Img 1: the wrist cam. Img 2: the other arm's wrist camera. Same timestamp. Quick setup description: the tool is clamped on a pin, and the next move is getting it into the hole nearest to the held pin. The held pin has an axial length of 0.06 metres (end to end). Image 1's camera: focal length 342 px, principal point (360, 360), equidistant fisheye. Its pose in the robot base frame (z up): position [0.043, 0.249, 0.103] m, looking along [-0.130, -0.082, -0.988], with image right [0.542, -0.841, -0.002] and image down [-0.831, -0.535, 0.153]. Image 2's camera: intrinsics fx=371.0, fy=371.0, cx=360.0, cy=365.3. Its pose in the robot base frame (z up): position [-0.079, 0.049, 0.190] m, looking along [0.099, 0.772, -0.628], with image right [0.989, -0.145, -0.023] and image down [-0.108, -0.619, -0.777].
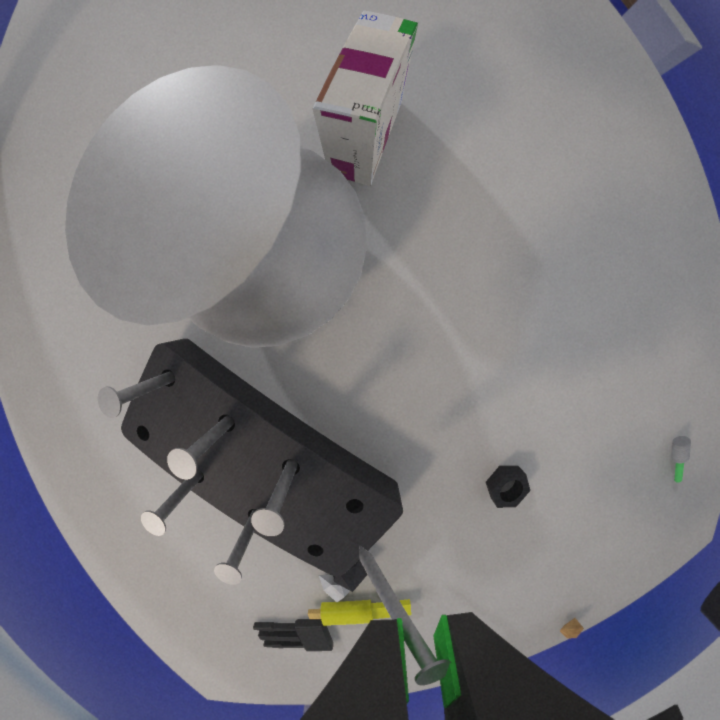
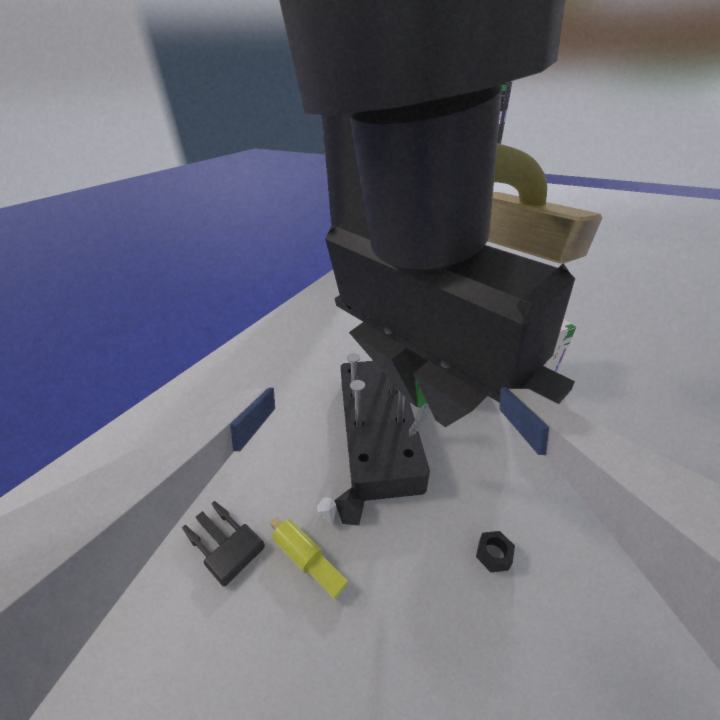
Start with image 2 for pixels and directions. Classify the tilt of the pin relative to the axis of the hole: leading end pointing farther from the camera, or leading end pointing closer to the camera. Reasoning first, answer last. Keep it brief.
Leading end at (409, 436)
30 mm back along its center line: (424, 412)
If it were straight, that would be at (412, 403)
The difference has a component of 6.1 px closer to the camera
At about 1.19 px/mm, that's 6.1 / 1.19 = 5.1 mm
Its back end leans asin(5.1 / 30) = 10° that way, so its leading end points farther from the camera
=> farther

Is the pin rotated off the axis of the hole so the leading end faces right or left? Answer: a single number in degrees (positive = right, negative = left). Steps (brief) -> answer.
Leading end at (409, 436)
30 mm back along its center line: (424, 412)
If it were straight, that would be at (412, 403)
The difference has a component of 12.8 px right
At about 1.7 px/mm, that's 12.8 / 1.7 = 7.5 mm
Its back end leans asin(7.5 / 30) = 14° that way, so its leading end points left
=> -14

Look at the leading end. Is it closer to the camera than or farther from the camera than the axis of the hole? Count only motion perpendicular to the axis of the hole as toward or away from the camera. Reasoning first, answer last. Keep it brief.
Image 2: leading end at (409, 436), hole at (408, 453)
Image 1: leading end at (360, 546), hole at (354, 506)
Let g be the gap along the axis, d the offset away from image 2's camera, and s the offset to the right in image 2
s ≈ -0.6 mm
In image 2 it looks 10.6 mm out along the axis: 0.62 g + 0.79 d = 10.6
In image 1 it looks 15.4 mm out along the axis: 0.55 g - 0.63 d - 0.54 s = 15.4
Solving: g = 22.5 mm, d = -4.3 mm
=> closer
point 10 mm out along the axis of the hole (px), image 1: (354, 519)
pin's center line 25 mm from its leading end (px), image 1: (384, 590)
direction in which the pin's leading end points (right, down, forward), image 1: [-0.30, -0.12, 0.95]
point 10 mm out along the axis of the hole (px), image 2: (409, 443)
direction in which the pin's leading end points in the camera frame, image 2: [-0.20, 0.61, 0.77]
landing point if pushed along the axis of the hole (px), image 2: (407, 457)
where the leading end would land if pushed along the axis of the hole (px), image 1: (360, 513)
